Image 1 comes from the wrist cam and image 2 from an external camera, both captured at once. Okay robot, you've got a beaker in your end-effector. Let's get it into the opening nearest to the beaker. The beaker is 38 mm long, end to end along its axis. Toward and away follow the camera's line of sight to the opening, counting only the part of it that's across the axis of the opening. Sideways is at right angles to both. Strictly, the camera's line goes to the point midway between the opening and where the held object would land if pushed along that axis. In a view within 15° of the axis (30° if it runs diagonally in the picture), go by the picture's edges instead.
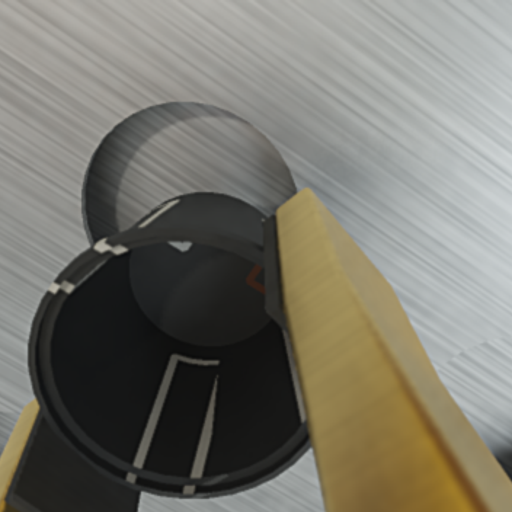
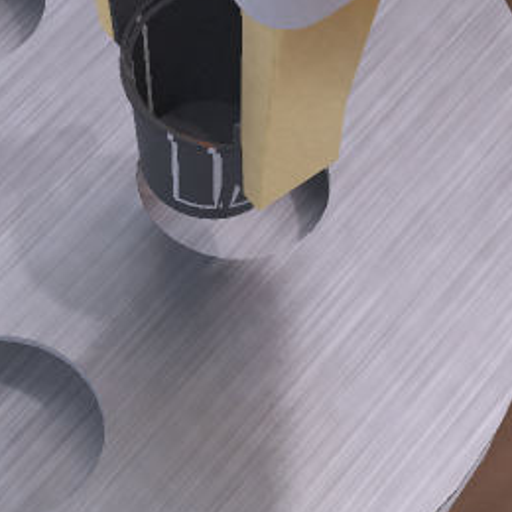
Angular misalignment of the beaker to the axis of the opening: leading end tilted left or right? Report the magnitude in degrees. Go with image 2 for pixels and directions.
right, 1°

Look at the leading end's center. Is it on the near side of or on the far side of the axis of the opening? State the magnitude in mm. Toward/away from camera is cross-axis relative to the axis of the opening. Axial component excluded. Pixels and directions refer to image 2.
near side, 6.5 mm

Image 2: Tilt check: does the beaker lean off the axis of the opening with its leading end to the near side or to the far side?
far side

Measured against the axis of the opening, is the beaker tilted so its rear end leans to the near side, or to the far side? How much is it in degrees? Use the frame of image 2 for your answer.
near side, 4°
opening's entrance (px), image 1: (190, 217)
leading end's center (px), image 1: (208, 274)
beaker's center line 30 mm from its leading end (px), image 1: (190, 349)
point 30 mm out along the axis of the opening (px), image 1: (155, 269)
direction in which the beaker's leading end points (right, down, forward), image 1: [0.01, -0.46, 0.89]
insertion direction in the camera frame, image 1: [0.08, -0.44, 0.89]
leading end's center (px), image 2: (210, 158)
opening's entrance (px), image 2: (233, 177)
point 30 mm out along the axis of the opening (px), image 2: (248, 97)
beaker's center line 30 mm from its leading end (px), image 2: (221, 82)
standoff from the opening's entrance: 14.7 mm
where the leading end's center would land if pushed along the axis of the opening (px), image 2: (203, 196)
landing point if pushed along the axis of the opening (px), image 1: (220, 249)
